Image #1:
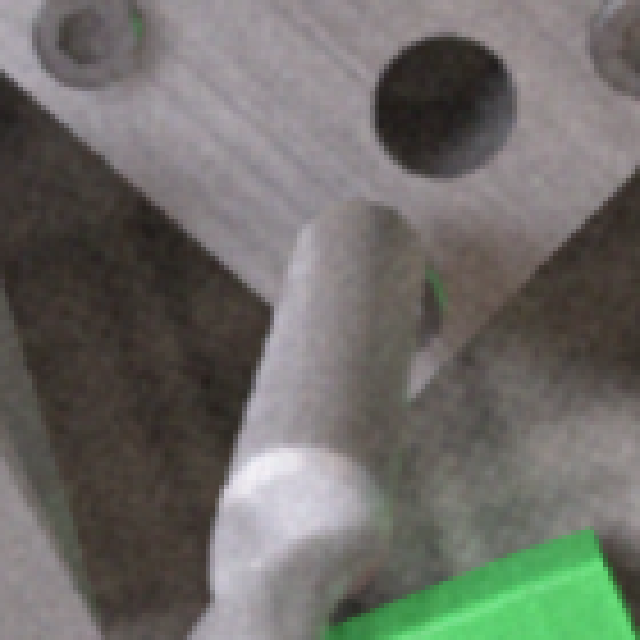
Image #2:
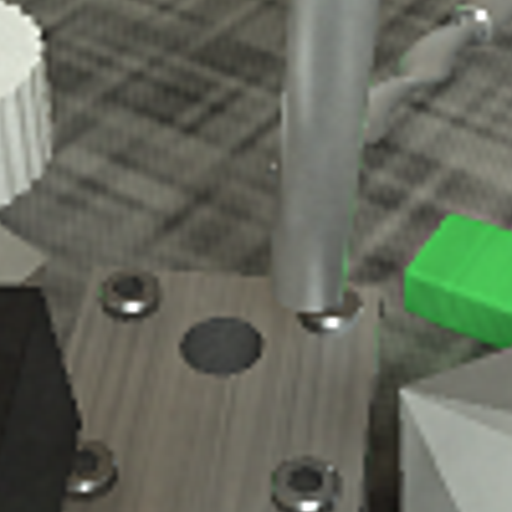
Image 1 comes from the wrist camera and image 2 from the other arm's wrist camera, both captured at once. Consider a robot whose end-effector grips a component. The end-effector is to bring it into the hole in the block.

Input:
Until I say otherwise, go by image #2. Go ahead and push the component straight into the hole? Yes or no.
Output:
No. Tilt the component's back end 4° to the left and 3° away from the viewer, pivoting on its leading end. Move the component 9.3 mm to the left. Then push it straight in.
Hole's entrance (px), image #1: (444, 108)
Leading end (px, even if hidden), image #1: (360, 260)
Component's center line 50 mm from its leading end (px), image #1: (291, 587)
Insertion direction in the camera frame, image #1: [0.07, -0.42, 0.91]
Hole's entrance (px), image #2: (221, 345)
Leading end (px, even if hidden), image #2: (306, 290)
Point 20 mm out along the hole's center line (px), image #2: (214, 204)
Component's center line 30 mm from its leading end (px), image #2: (328, 63)
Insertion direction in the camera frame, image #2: [-0.05, 0.73, 0.68]
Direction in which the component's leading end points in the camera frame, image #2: [-0.12, 0.70, 0.71]
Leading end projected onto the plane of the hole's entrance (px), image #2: (306, 344)
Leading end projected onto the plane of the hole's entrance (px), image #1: (358, 227)
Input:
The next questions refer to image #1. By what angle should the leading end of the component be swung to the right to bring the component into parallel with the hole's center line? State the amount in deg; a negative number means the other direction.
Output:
-4
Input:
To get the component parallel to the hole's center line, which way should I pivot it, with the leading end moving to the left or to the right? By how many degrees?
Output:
Left, 4°
